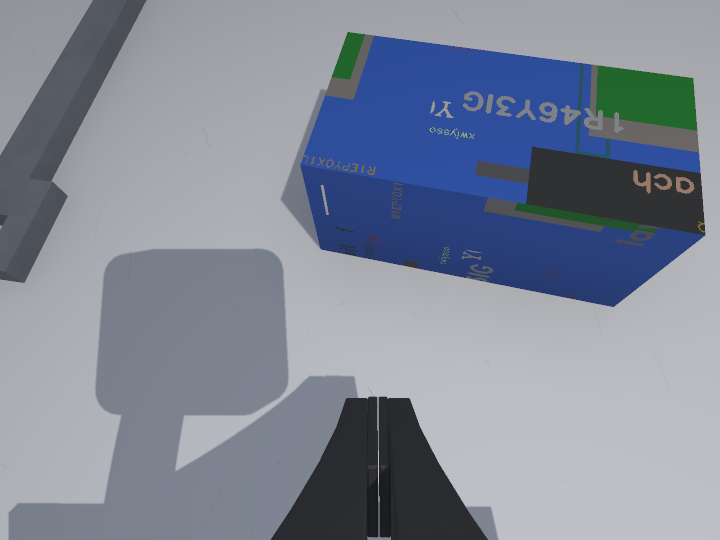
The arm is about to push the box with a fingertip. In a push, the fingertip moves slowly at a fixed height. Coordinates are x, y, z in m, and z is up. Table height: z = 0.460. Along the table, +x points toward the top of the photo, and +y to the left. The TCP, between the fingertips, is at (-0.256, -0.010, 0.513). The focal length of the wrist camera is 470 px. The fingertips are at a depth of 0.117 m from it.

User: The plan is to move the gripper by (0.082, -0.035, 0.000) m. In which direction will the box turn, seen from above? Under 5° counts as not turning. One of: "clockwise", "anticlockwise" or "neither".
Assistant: neither
